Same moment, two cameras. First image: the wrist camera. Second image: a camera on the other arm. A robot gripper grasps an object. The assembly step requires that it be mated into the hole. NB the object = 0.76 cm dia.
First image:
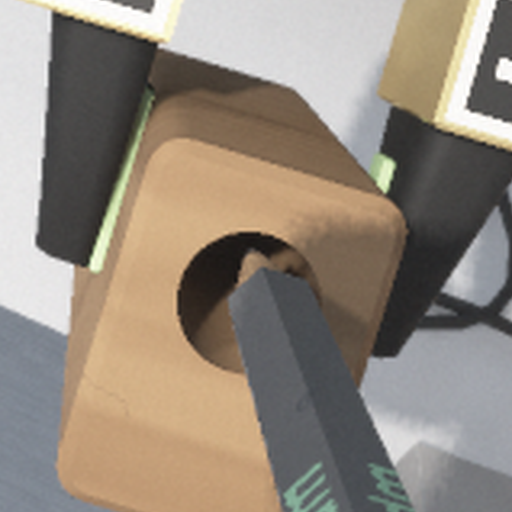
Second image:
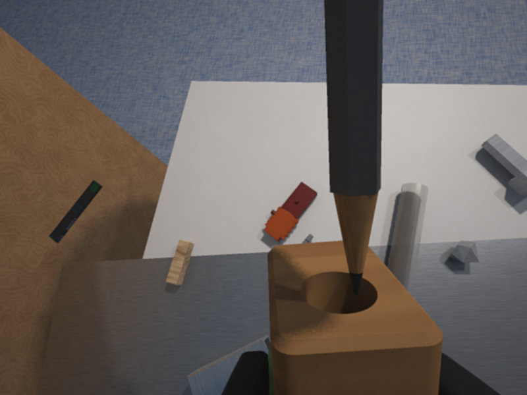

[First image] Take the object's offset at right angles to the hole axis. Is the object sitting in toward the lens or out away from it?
in

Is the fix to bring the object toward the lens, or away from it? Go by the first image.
Away from the lens, 5.3 mm.

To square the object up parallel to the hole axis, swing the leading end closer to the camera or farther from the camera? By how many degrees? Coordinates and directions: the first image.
farther, 1°

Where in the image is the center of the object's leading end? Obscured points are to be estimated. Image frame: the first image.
(250, 251)

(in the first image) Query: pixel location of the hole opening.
(249, 303)

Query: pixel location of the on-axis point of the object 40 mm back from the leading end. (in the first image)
(312, 424)

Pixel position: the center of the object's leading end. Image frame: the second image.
(356, 294)

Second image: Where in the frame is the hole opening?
(337, 290)

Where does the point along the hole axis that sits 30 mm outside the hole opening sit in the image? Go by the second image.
(334, 121)

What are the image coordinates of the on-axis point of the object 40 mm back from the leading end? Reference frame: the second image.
(353, 21)

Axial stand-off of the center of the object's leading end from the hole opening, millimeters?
2.4 mm

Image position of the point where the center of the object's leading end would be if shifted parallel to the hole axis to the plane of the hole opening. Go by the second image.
(356, 307)

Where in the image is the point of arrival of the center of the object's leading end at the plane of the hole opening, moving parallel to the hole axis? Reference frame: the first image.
(248, 244)
